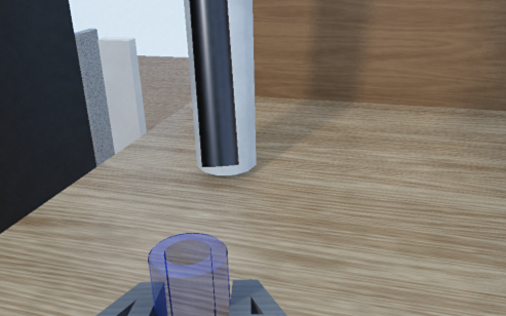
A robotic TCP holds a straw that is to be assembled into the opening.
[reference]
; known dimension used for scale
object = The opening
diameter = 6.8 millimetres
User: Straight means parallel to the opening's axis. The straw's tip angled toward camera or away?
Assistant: toward

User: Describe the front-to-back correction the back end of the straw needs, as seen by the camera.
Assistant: Leaning toward the camera

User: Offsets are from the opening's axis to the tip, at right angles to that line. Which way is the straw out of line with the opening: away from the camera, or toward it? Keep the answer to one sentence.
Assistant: It is out of line away from the camera.

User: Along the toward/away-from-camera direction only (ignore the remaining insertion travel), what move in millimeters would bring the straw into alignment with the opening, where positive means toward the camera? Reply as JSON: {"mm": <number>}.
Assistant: {"mm": 12}

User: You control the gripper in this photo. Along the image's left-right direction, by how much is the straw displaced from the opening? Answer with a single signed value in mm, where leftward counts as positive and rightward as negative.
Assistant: -6 mm

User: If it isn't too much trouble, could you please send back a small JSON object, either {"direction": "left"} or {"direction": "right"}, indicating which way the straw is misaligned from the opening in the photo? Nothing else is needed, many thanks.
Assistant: {"direction": "right"}

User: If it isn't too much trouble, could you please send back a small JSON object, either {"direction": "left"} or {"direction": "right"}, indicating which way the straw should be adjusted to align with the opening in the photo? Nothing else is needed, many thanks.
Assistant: {"direction": "left"}
